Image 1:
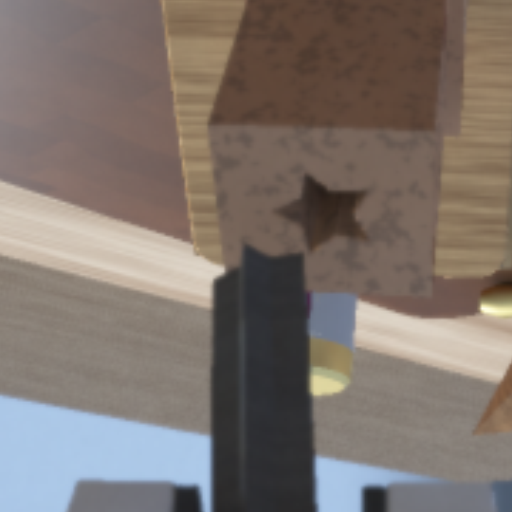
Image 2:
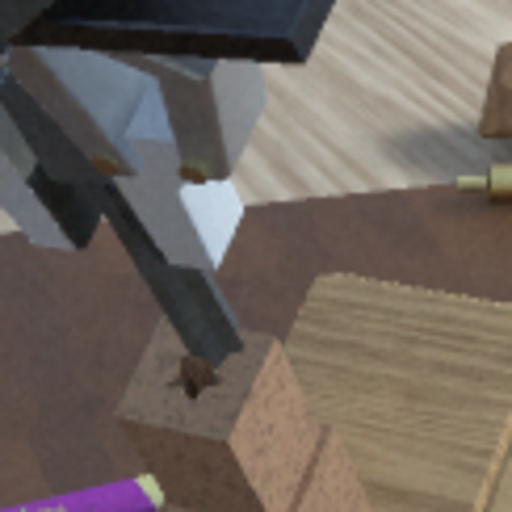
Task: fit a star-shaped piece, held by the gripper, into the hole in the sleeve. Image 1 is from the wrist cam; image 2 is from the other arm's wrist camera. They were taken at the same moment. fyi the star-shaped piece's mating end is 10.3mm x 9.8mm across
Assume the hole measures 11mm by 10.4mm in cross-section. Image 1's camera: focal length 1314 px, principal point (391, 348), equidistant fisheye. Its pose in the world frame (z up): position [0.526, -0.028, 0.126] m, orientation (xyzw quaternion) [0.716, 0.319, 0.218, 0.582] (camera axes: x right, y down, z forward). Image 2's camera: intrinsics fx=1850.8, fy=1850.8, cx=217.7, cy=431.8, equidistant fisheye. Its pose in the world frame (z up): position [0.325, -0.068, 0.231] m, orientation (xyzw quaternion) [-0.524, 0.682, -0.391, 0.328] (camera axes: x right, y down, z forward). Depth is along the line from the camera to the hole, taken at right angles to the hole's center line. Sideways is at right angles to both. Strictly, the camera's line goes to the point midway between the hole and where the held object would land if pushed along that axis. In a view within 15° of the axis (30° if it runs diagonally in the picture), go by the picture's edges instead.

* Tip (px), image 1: (264, 275)
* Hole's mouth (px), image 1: (324, 214)
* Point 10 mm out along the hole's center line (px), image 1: (313, 276)
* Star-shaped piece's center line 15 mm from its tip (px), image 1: (266, 387)
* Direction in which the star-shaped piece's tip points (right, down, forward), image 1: [-0.08, -0.76, 0.65]
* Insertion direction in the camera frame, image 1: [0.07, -0.70, 0.71]
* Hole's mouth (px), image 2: (194, 375)
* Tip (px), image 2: (220, 346)
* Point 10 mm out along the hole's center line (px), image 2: (177, 345)
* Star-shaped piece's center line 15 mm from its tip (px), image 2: (186, 290)
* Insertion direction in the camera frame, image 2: [0.28, 0.51, 0.81]
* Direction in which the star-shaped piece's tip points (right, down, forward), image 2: [0.38, 0.61, 0.70]
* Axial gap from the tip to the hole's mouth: 6.4 mm
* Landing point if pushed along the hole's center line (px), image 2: (230, 366)
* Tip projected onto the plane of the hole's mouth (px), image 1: (272, 236)
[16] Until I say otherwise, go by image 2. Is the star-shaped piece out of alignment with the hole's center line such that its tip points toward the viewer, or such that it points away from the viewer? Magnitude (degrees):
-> Toward, 10°
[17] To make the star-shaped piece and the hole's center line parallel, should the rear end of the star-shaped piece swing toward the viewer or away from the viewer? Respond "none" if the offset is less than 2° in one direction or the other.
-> Toward
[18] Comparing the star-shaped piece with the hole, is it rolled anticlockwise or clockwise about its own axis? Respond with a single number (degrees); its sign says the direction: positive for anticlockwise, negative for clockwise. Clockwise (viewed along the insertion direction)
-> 0
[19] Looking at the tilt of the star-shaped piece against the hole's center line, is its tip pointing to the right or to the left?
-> Right
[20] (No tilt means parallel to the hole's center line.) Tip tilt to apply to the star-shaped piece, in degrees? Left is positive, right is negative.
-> +2°
